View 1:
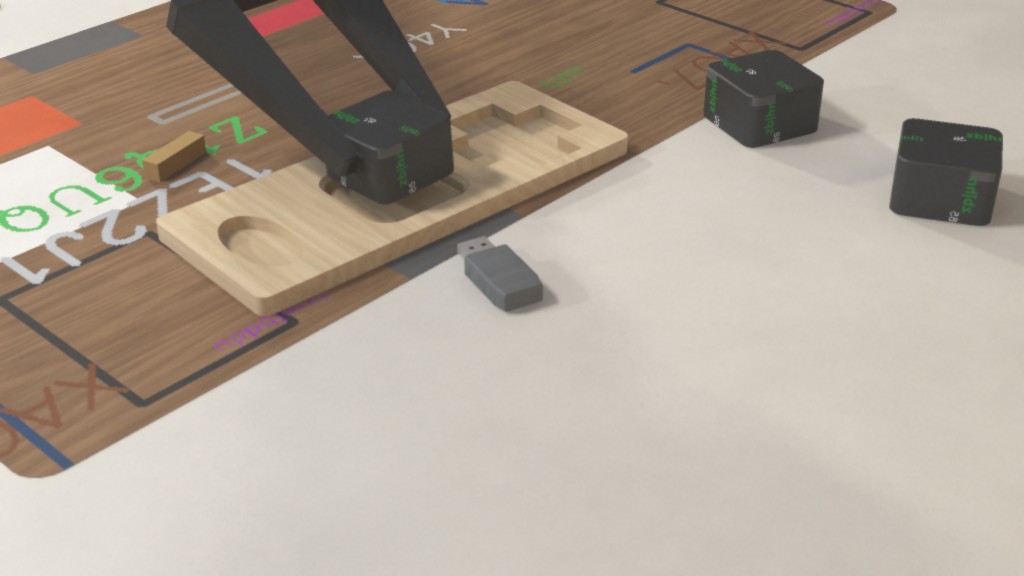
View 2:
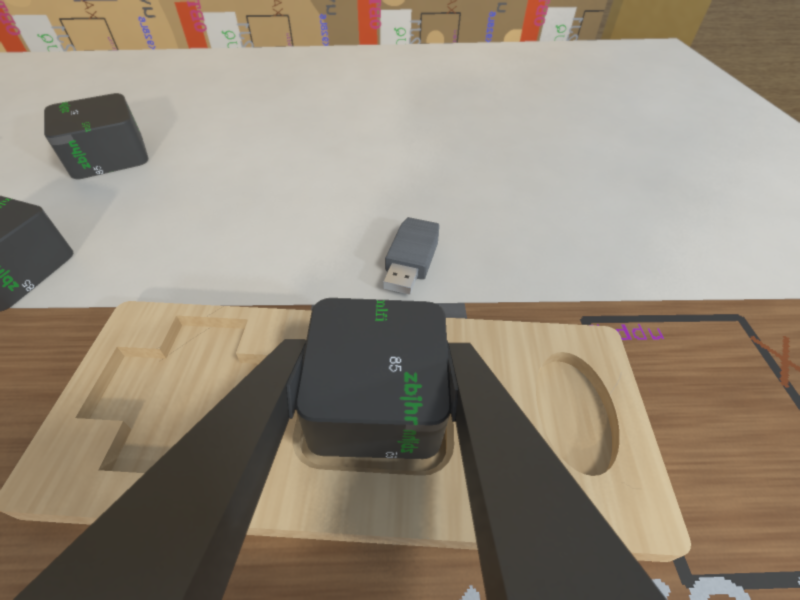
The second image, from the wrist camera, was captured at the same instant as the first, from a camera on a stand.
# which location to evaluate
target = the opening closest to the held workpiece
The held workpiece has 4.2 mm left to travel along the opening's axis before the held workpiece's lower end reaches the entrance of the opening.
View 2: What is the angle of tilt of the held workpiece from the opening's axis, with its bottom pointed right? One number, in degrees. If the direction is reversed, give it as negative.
-1

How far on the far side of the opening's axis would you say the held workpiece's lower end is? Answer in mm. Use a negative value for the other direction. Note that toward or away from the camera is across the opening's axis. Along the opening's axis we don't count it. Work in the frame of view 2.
-2.2

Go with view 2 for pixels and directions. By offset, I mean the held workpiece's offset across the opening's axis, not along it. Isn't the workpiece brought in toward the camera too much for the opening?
Yes

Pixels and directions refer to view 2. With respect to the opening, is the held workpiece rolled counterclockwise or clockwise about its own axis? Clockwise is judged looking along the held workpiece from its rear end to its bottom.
Counterclockwise

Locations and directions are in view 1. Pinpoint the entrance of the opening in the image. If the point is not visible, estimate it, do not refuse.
[394, 184]

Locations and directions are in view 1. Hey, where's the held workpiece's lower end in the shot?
[390, 173]

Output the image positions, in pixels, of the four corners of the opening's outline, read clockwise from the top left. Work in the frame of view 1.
[315, 182], [403, 147], [473, 186], [384, 225]

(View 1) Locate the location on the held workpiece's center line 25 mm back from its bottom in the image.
[385, 118]

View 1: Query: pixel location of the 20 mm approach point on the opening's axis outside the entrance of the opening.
[391, 140]

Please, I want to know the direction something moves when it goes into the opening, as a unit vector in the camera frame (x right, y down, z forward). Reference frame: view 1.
[0.00, 0.83, 0.55]

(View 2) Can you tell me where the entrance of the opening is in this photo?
[377, 396]

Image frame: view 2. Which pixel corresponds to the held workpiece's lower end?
[376, 396]

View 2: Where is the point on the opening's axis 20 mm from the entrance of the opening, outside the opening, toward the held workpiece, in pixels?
[376, 363]

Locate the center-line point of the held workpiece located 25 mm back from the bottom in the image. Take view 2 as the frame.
[376, 354]

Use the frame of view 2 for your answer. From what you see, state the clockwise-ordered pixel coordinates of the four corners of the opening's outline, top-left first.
[320, 336], [446, 343], [448, 470], [293, 461]

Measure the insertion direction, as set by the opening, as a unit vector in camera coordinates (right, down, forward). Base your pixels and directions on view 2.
[-0.02, 0.66, 0.75]

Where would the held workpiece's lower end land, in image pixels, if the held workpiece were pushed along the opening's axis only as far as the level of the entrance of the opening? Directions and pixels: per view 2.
[376, 402]

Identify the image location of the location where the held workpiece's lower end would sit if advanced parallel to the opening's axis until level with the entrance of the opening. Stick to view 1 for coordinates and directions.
[391, 182]

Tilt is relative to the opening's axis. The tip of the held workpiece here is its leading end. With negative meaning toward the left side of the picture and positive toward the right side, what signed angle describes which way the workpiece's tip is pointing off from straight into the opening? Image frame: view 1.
+2°

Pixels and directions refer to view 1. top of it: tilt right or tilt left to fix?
right
